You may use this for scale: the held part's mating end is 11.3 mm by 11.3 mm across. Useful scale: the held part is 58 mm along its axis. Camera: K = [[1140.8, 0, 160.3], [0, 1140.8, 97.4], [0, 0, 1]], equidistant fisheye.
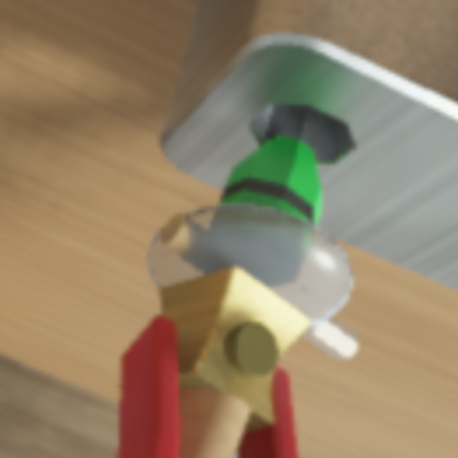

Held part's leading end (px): [290, 151]
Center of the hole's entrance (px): [302, 135]
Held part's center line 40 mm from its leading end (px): [184, 435]
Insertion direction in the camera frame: [0.24, -0.81, 0.54]
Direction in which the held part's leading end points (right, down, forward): [0.34, -0.75, 0.56]
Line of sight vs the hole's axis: 58 deg
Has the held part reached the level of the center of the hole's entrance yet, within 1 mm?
Yes
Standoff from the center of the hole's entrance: 0.5 mm
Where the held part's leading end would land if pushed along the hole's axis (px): [291, 148]
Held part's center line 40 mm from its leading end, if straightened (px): [222, 452]
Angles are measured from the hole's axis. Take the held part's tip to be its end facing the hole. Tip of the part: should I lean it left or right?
Left.
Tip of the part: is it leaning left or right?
Right.
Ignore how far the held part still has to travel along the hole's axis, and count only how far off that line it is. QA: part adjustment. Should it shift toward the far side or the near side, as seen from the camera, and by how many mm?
Near side, 3.4 mm
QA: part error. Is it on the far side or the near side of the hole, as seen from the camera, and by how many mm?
Far side, 3.4 mm
